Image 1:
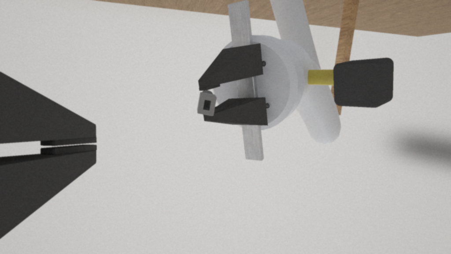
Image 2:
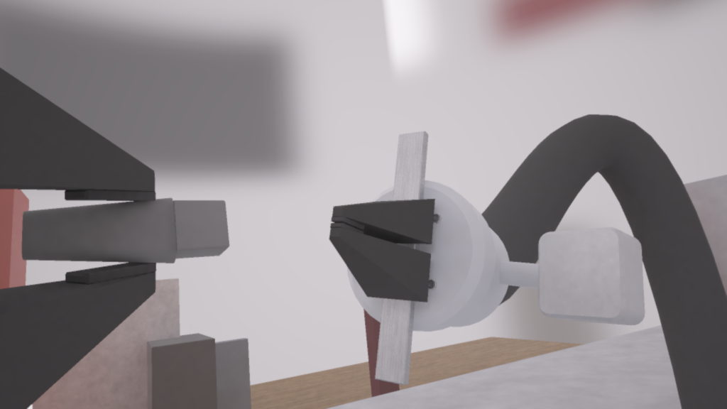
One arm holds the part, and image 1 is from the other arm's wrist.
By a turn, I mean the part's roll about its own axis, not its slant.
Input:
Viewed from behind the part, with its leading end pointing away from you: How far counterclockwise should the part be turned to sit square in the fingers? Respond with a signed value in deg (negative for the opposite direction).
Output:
-18

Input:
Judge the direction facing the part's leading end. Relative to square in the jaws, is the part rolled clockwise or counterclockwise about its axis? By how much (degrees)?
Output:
18 deg clockwise

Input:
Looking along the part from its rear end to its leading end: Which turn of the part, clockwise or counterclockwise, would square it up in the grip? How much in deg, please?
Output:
18 deg clockwise
